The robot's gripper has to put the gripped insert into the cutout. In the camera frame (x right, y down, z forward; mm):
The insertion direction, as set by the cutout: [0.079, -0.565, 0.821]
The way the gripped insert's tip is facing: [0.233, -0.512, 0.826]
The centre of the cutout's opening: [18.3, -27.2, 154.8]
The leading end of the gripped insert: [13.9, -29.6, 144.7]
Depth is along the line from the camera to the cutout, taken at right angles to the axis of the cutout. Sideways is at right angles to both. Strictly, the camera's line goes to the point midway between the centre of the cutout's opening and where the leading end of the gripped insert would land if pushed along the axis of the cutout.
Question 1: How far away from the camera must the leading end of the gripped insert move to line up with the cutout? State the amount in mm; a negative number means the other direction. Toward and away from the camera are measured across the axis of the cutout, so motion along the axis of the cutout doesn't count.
7.9

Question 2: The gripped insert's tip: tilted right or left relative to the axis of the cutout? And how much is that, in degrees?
right, 9°

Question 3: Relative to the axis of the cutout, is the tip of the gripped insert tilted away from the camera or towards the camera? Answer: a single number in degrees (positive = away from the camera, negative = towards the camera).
3

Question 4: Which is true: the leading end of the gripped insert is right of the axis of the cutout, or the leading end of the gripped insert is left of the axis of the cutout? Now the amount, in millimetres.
left, 3.2 mm
